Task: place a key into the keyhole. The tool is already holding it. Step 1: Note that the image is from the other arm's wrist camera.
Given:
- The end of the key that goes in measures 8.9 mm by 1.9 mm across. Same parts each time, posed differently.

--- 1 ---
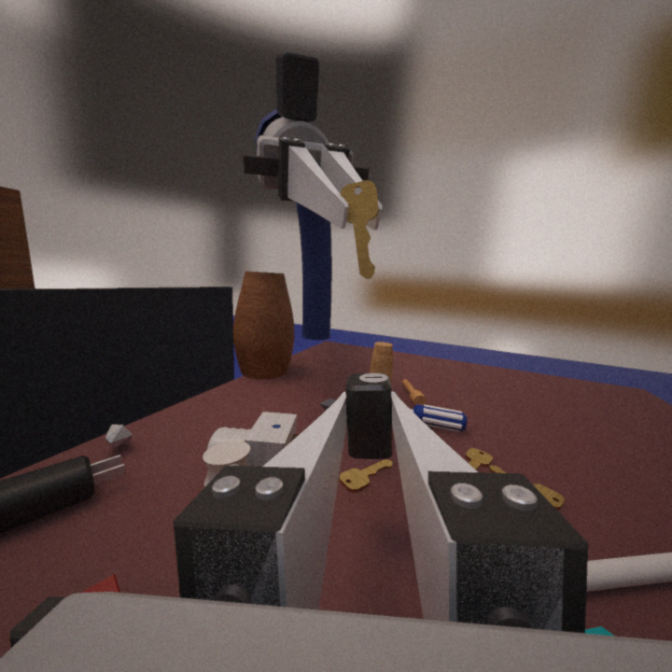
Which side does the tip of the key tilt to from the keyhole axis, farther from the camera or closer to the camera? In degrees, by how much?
1° farther

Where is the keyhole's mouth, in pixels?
(373, 377)

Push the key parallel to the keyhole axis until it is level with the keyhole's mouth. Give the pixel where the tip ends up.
(371, 372)

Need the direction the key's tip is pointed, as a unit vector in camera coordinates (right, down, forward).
[0.15, 0.98, 0.17]

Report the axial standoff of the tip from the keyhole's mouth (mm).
51.5

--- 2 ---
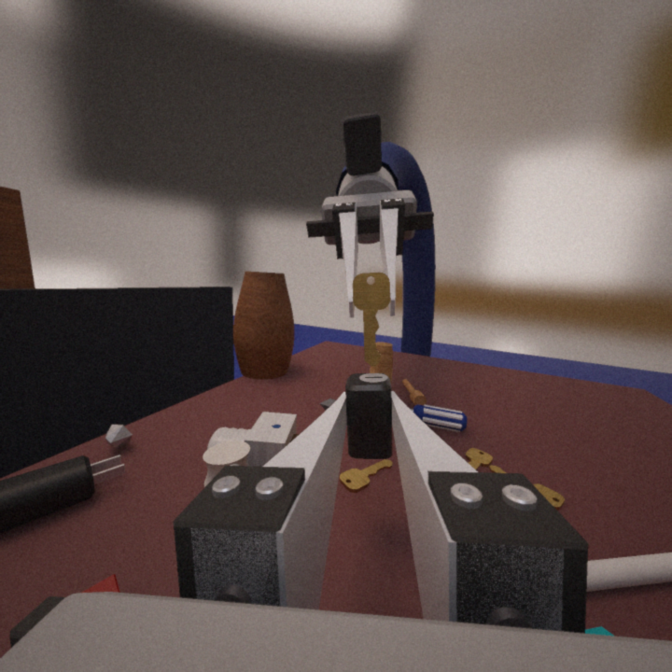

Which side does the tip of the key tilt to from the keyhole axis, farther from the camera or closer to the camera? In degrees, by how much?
0°

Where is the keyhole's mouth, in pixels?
(373, 377)

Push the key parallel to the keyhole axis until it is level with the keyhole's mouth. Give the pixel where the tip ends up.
(373, 377)

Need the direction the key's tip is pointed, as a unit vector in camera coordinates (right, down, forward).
[0.05, 0.98, 0.17]

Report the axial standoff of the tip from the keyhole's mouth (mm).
6.5

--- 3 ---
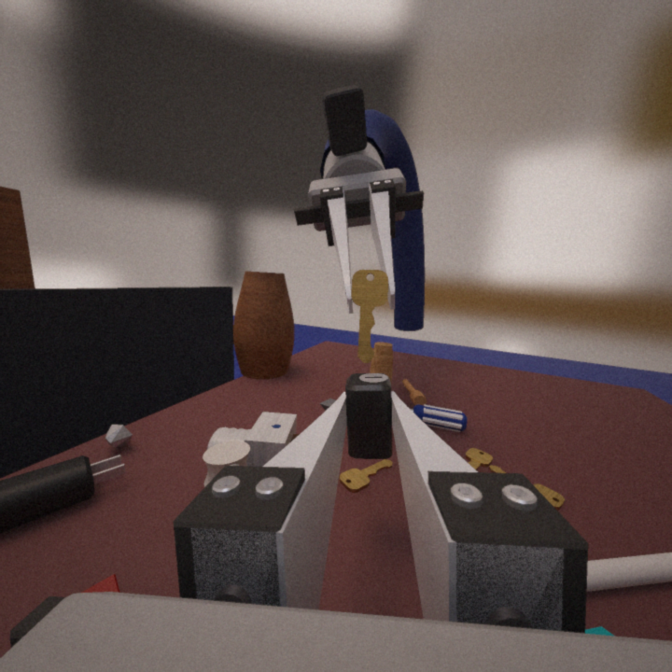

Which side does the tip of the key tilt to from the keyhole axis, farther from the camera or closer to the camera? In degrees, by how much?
8° closer

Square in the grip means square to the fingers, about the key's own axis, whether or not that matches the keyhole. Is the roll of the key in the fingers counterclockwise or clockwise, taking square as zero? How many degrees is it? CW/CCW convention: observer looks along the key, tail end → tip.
1° counterclockwise

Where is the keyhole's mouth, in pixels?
(373, 377)

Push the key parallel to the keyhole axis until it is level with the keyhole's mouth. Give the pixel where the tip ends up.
(366, 378)

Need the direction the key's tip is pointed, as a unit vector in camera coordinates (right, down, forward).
[-0.04, 1.00, 0.05]

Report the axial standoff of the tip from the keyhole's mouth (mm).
8.6

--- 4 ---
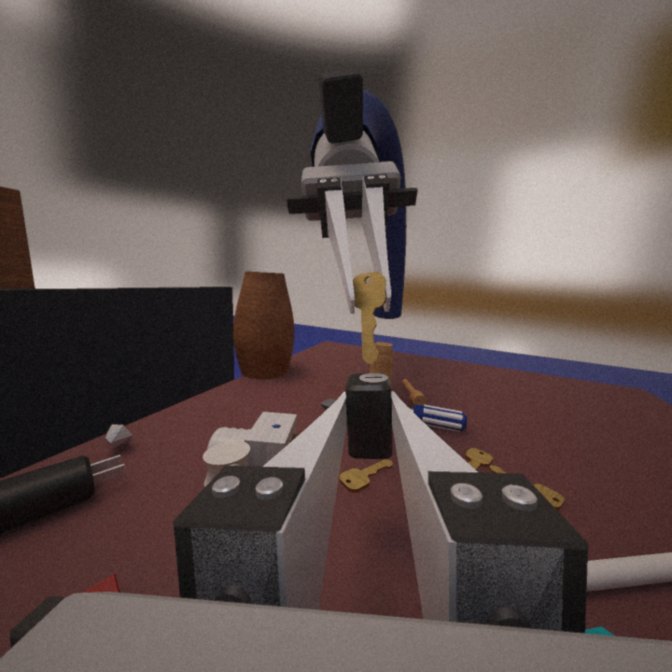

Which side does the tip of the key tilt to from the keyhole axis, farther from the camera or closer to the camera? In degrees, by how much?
12° closer

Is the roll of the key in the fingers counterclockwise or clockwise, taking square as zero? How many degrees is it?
26° clockwise

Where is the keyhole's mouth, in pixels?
(373, 377)

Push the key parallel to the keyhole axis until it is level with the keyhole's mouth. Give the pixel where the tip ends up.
(371, 378)

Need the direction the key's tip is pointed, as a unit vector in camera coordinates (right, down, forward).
[0.03, 1.00, -0.05]

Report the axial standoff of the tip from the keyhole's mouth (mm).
7.6
